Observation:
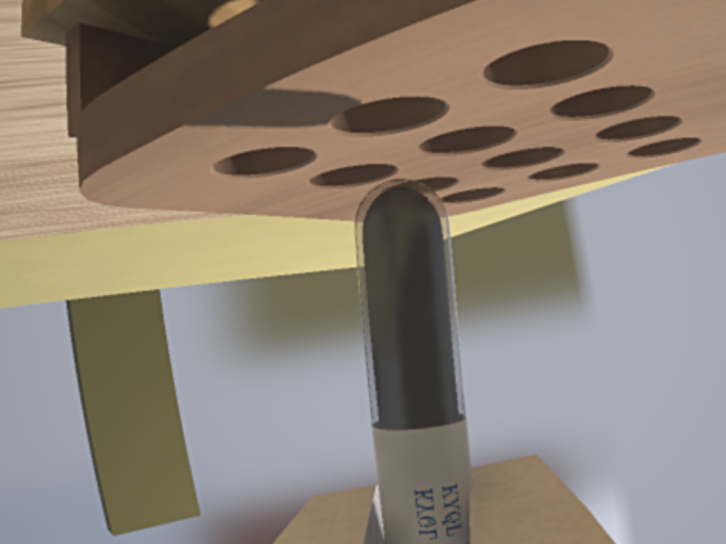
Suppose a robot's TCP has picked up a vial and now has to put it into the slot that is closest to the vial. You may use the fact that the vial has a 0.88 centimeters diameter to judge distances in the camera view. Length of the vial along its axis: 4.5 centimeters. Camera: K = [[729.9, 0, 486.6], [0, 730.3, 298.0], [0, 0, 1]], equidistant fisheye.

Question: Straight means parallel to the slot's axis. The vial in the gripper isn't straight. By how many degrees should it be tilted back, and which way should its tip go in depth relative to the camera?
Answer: 2°, tip away from the camera

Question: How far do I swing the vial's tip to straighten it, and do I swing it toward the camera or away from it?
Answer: 2°, away from the camera

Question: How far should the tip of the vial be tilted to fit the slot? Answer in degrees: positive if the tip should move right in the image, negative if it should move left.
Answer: -5°

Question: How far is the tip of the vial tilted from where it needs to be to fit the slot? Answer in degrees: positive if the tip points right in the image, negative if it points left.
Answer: +5°
